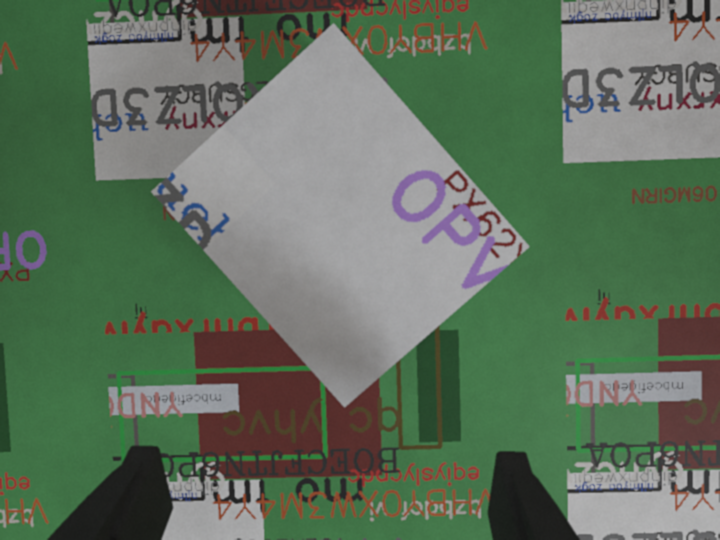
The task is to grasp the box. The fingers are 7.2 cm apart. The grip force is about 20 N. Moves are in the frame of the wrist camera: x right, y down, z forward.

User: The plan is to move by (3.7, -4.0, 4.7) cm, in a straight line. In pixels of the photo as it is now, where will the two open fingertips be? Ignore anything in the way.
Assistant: (340, 290) and (577, 292)

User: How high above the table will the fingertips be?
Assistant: 2.7 cm

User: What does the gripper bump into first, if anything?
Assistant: The box
